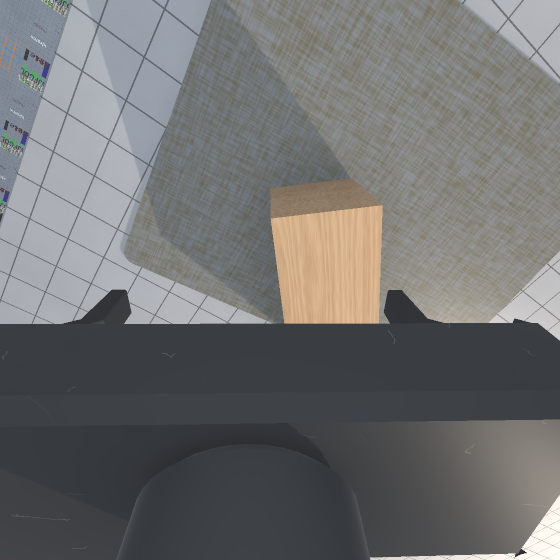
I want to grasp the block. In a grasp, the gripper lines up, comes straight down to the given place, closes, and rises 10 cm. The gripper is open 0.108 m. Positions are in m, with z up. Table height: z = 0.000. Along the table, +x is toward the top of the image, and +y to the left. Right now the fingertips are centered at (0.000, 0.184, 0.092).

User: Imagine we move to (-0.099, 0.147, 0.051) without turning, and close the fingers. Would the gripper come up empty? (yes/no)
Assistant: yes

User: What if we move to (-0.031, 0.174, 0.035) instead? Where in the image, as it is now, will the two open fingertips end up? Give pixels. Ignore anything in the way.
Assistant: (191, 296) and (365, 296)

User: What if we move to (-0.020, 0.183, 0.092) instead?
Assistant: (142, 339) and (383, 338)
